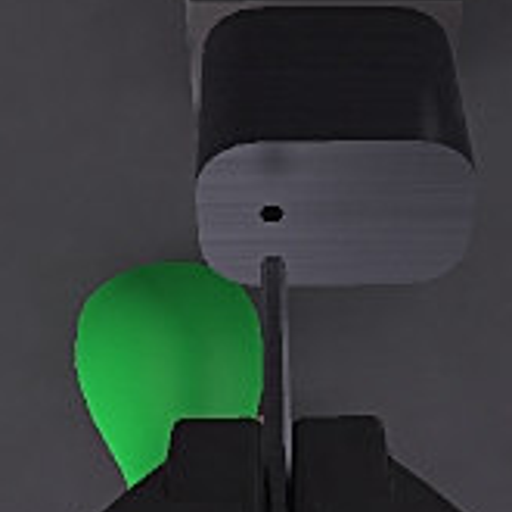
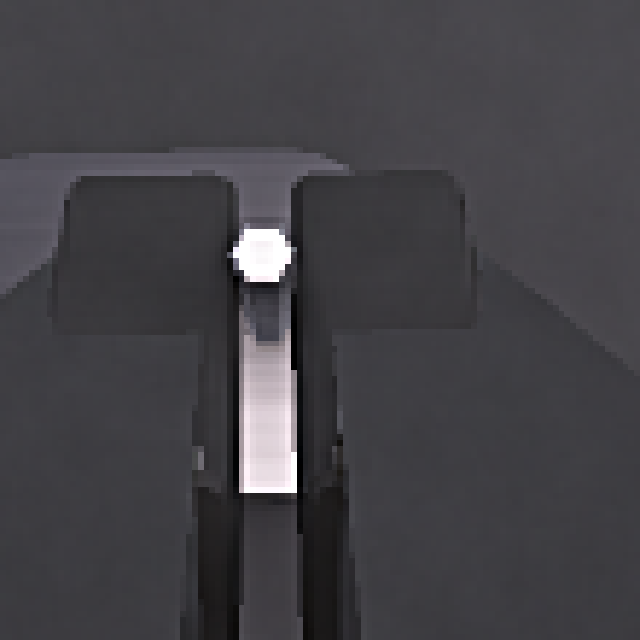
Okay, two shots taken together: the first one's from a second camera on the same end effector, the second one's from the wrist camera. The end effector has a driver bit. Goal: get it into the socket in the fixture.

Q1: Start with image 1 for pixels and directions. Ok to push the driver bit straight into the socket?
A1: Yes. It's lined up and straight, so push it straight in.

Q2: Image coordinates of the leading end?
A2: (273, 262)

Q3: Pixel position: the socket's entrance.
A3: (271, 213)

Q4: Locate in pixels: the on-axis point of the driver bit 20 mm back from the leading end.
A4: (276, 395)

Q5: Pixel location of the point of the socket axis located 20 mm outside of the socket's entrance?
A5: (273, 336)

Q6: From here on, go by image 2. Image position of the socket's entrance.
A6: (270, 331)

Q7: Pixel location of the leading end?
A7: (269, 324)

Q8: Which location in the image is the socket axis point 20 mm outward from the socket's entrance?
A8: (270, 313)

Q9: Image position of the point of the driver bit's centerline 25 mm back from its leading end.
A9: (267, 298)

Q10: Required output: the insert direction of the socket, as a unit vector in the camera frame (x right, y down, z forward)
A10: [0.02, 0.13, 0.99]

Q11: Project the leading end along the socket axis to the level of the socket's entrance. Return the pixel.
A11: (269, 331)

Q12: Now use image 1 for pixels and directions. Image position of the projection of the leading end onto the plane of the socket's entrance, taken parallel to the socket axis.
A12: (272, 213)
